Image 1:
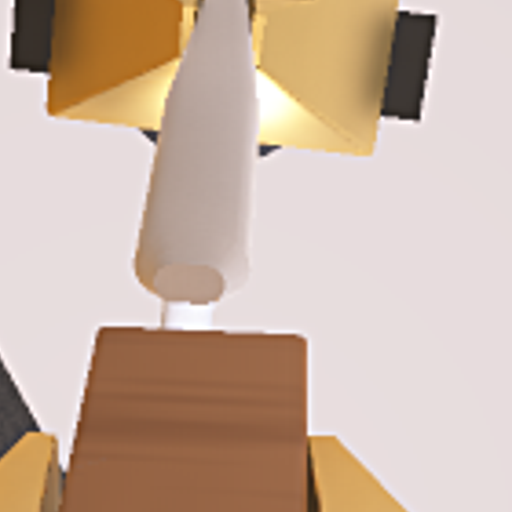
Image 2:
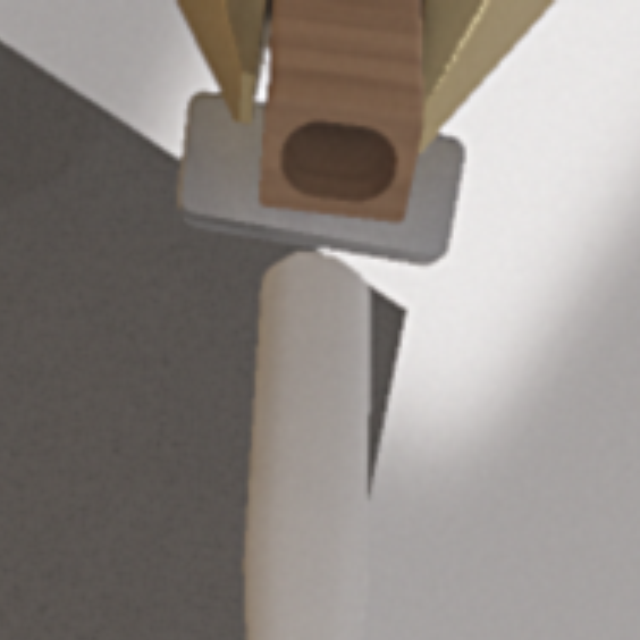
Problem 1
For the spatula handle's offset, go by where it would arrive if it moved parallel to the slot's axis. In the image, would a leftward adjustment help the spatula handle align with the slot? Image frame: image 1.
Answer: No
